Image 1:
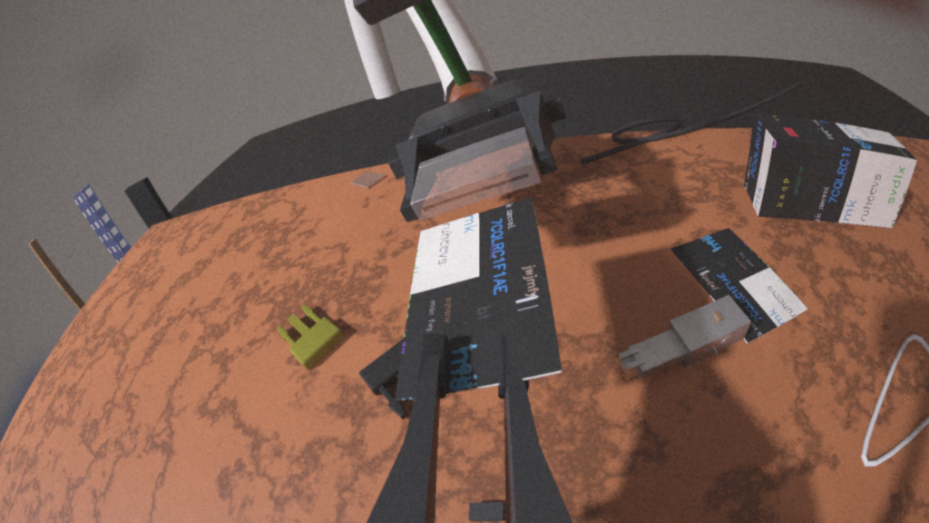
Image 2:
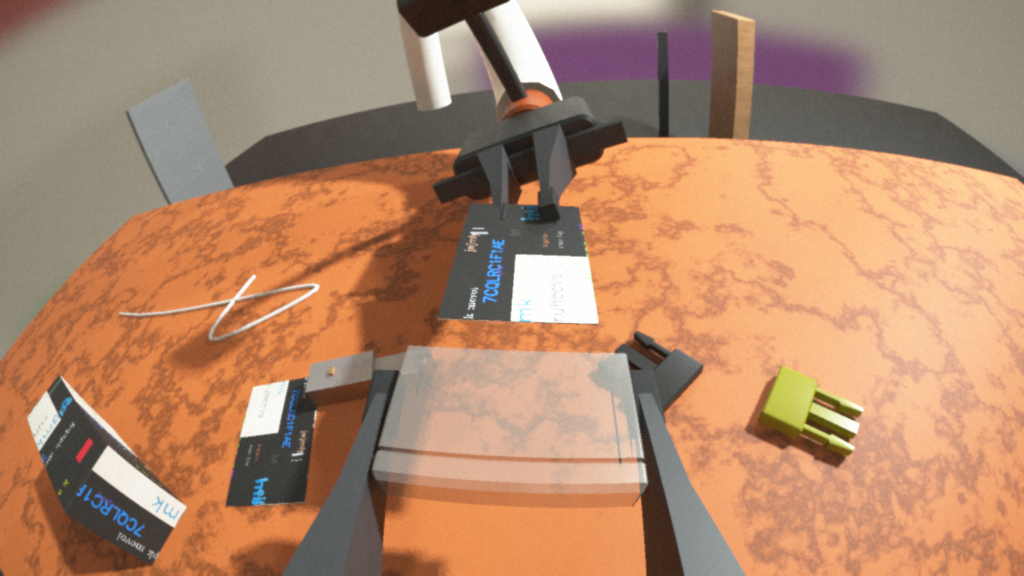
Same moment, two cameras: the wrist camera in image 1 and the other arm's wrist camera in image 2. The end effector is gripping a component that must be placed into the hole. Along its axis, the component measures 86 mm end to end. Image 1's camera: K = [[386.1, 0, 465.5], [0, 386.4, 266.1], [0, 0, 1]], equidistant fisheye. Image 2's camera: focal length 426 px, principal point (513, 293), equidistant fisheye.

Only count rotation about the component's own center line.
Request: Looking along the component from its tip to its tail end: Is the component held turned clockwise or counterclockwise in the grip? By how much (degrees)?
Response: Clockwise, 22 degrees

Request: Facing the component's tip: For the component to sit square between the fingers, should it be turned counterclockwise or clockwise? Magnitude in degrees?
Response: Counterclockwise, 22 degrees

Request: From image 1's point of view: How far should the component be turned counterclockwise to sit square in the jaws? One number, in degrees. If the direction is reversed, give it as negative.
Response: -22
